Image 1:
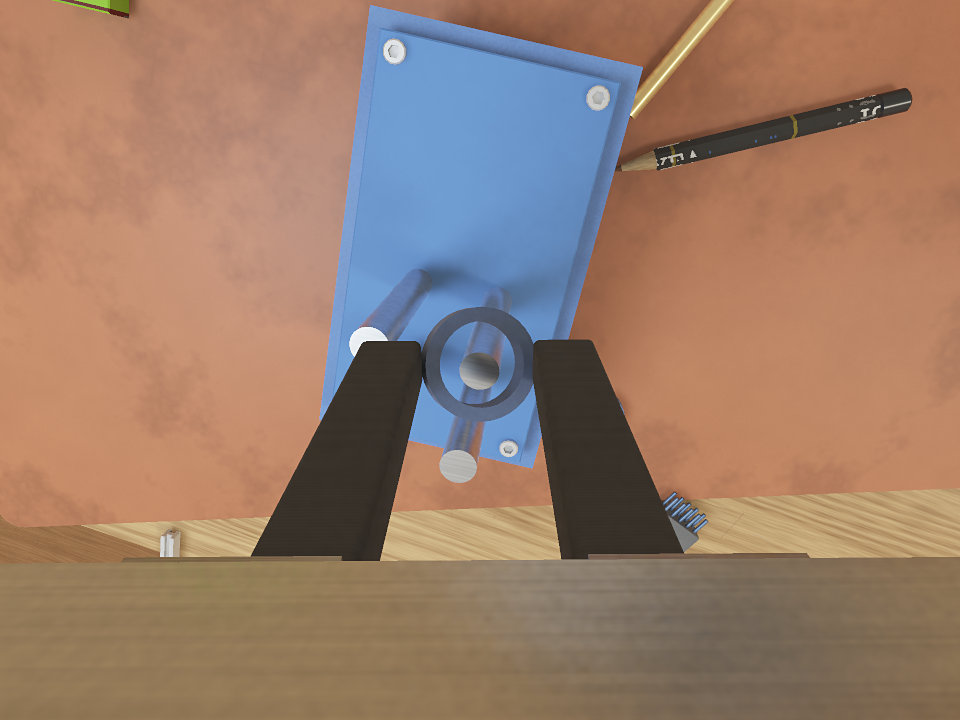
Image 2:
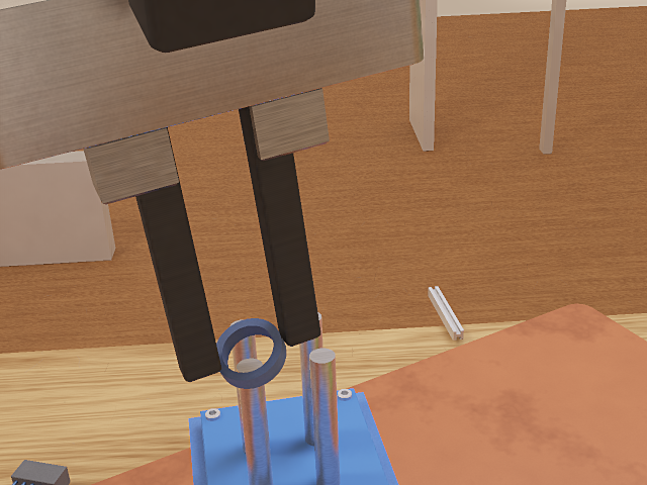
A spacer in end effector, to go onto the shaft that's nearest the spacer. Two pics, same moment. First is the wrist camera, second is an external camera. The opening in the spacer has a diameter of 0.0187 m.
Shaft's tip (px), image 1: (479, 371)
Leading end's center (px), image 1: (475, 362)
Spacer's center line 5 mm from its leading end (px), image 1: (480, 364)
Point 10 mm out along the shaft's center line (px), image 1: (475, 388)
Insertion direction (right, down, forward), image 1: [0.08, -0.36, 0.93]
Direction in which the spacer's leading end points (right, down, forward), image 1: [-0.27, -0.05, 0.96]
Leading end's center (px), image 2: (253, 357)
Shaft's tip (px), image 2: (249, 366)
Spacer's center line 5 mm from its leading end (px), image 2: (248, 350)
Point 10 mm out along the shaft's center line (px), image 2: (247, 343)
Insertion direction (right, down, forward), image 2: [0.04, 0.89, 0.46]
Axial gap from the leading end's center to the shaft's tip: 6.6 mm
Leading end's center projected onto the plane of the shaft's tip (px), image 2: (254, 372)
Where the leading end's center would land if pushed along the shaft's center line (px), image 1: (478, 352)

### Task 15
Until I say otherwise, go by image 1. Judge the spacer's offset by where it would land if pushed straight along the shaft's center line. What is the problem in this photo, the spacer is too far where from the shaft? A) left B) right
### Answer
A

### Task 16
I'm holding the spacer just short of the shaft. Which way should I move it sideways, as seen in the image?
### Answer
Right.

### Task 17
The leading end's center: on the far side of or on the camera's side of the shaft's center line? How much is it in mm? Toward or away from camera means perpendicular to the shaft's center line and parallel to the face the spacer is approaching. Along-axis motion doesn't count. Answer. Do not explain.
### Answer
Camera's side, 4.5 mm

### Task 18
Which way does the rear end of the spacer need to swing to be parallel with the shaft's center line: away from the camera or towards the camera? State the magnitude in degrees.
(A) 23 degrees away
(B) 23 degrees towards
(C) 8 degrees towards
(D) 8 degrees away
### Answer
A

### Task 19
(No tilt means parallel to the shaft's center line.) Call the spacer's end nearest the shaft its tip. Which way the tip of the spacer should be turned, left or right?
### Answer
It should be turned to the right.
